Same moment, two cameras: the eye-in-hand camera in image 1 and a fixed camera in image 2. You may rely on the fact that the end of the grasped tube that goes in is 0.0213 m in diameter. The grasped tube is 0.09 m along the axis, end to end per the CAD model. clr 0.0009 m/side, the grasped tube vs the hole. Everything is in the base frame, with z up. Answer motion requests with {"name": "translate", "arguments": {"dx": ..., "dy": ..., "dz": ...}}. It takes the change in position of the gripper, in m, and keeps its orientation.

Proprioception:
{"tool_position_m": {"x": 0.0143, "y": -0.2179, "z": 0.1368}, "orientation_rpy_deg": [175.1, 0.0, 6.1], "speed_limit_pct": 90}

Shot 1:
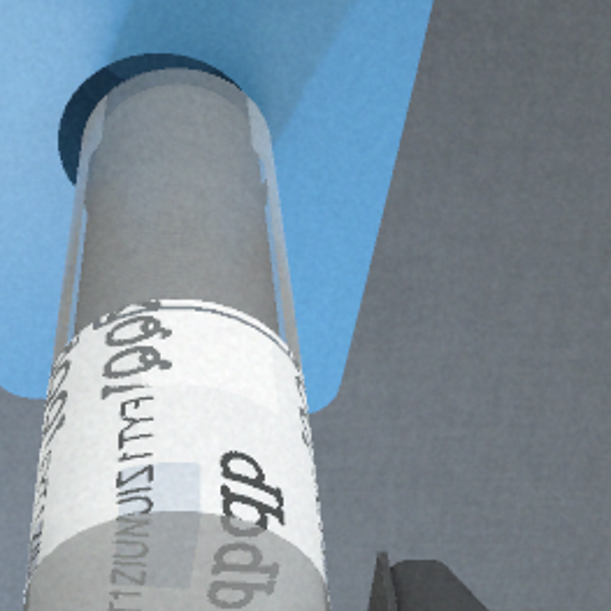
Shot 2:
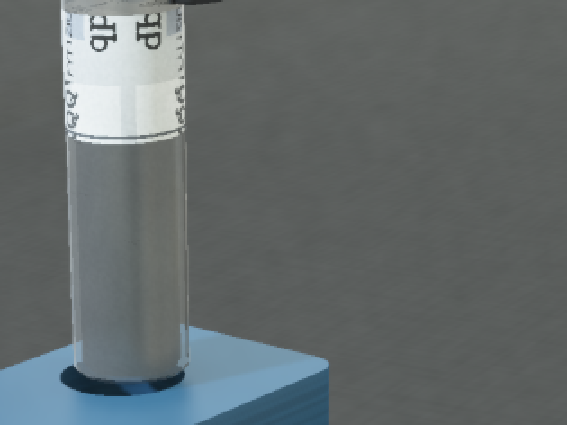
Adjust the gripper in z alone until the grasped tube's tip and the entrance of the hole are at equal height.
{"name": "translate", "arguments": {"dx": 0.0000, "dy": 0.0000, "dz": -0.0019}}

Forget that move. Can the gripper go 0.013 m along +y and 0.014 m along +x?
{"name": "translate", "arguments": {"dx": 0.0140, "dy": 0.0130, "dz": 0.0000}}
